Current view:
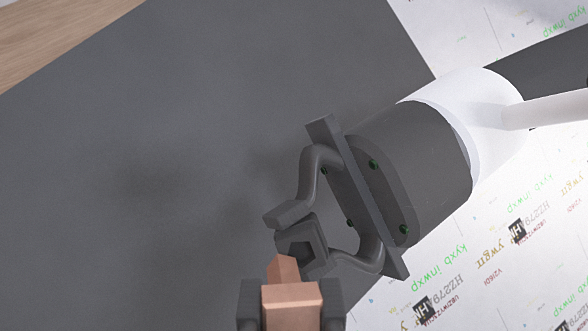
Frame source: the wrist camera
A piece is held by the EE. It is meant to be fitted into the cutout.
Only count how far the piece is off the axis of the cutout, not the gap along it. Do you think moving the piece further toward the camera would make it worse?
No

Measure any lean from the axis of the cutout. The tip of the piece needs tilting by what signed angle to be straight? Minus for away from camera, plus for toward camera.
-6°

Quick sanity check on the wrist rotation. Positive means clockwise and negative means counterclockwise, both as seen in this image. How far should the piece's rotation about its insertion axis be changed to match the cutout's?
-20°

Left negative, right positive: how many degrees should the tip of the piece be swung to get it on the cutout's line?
10°

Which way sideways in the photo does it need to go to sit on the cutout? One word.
right

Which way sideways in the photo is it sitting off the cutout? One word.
left
